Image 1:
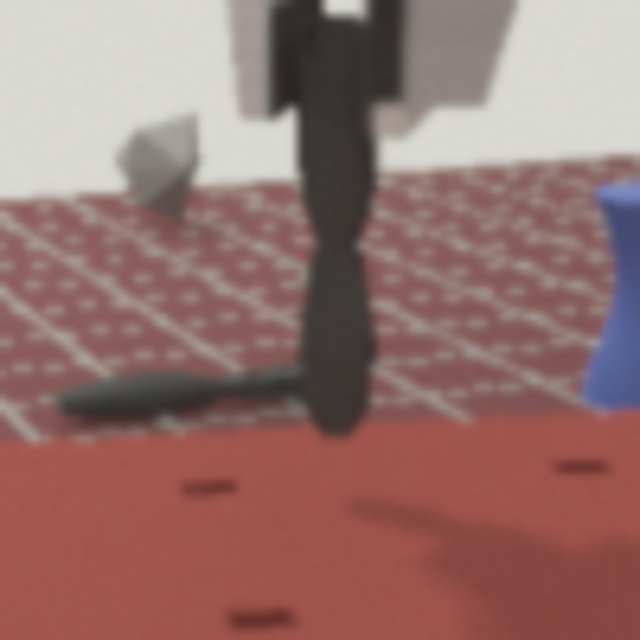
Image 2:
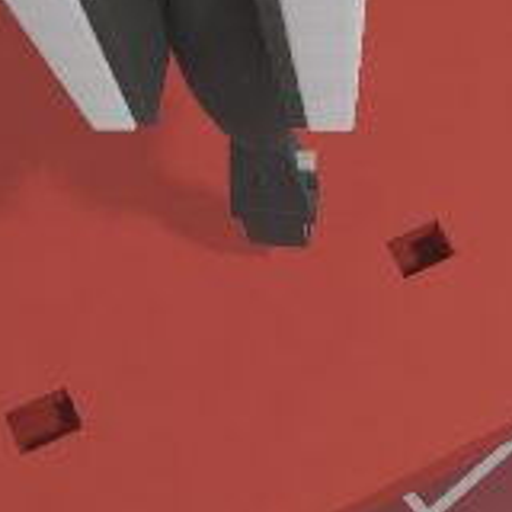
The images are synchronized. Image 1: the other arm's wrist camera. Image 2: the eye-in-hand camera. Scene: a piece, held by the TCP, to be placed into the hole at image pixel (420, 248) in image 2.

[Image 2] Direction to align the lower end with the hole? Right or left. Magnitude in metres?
right, 0.0191 m

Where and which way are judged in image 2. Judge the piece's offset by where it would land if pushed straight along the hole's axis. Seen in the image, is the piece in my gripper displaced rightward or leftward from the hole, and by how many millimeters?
Leftward, 19.1 mm

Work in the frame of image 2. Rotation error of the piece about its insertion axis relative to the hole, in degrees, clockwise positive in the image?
+31

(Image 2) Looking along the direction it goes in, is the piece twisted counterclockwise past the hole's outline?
No.

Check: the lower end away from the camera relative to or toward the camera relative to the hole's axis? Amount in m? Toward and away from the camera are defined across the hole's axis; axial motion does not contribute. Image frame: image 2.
toward, 0.0005 m

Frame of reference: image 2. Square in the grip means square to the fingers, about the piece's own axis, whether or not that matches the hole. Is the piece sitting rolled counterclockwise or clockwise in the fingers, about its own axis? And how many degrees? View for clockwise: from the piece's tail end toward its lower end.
clockwise, 2°
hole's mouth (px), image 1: [210, 487]
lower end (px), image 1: [337, 435]
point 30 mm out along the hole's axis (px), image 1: [206, 289]
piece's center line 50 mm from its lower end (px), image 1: [337, 89]
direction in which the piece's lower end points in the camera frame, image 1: [0.01, 0.96, 0.27]
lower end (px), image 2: [284, 236]
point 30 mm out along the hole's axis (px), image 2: [426, 149]
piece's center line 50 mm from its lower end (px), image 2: [231, 16]
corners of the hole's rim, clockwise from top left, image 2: [385, 242], [435, 219], [455, 254], [404, 278]
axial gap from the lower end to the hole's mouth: 0.0090 m
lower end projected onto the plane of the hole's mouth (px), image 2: [290, 262]
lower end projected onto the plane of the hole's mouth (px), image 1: [337, 494]

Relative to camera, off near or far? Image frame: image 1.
Near
